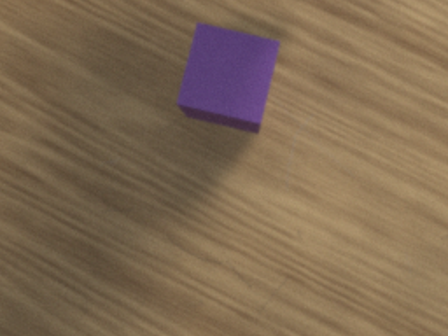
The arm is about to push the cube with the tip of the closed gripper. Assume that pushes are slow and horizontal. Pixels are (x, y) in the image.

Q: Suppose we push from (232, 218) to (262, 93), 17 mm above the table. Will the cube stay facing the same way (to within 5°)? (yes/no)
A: no
